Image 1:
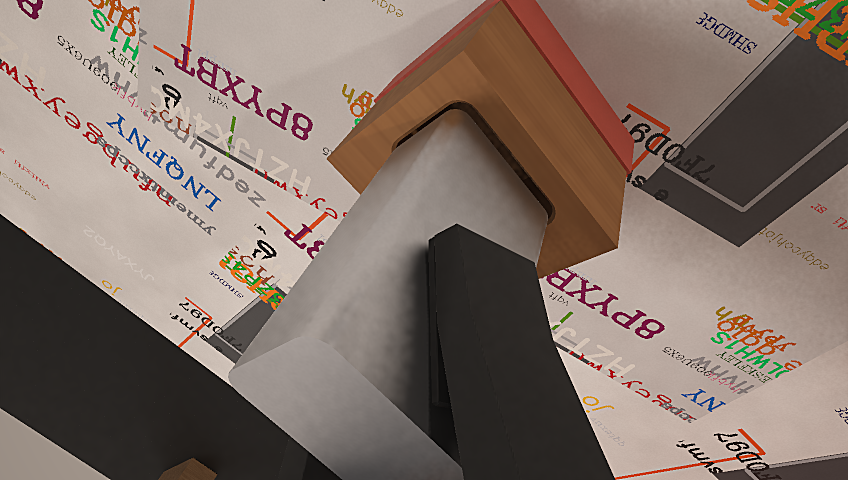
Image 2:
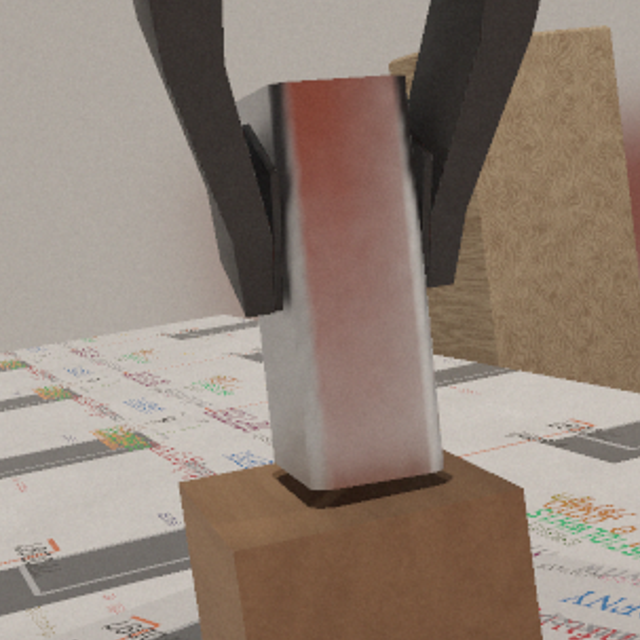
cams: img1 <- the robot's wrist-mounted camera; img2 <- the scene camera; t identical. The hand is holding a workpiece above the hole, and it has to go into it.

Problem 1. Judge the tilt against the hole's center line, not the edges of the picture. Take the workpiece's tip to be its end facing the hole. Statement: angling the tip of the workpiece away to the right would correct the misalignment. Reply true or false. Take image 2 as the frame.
true

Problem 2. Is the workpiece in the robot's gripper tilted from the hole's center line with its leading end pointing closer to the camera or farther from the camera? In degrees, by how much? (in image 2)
1.4° closer

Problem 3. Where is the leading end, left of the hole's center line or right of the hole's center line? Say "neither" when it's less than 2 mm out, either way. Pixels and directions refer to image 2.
neither
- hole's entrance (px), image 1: (472, 182)
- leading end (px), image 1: (468, 188)
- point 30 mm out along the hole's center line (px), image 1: (439, 250)
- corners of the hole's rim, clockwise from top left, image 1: (388, 149), (462, 96), (559, 216), (480, 253)
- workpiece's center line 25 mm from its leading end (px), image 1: (443, 242)
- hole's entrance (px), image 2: (358, 475)
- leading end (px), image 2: (355, 464)
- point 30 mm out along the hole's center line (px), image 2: (339, 337)
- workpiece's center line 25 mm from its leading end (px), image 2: (343, 348)
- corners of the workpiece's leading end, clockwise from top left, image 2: (270, 459), (389, 440), (450, 469), (315, 492)
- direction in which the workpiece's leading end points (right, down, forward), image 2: [0.10, 0.99, 0.08]
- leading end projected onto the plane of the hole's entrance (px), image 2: (357, 476)
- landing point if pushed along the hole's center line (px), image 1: (471, 183)

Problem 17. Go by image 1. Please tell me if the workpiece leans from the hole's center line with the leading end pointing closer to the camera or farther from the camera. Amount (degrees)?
2.4° farther
